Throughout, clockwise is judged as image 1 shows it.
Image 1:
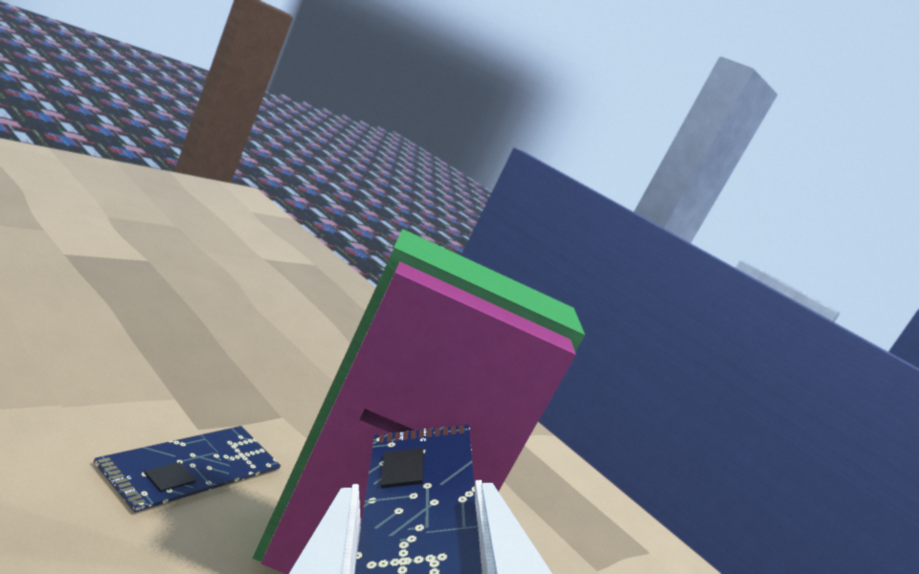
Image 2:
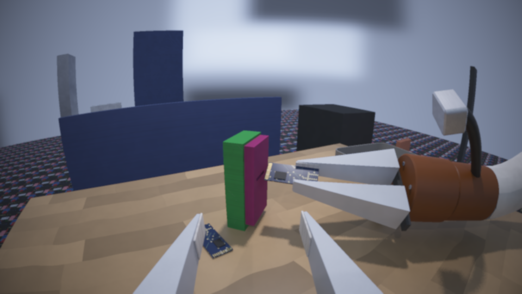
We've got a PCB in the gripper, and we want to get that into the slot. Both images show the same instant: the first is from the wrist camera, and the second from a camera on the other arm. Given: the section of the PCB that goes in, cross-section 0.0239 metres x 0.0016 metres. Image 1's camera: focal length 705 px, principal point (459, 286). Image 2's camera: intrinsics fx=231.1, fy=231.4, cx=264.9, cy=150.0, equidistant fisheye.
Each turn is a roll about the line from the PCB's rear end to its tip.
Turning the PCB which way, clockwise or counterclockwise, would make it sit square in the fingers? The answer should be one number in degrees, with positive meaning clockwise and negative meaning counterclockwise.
7
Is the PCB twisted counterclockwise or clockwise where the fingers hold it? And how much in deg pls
Counterclockwise, 7°
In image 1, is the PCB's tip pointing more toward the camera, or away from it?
Away
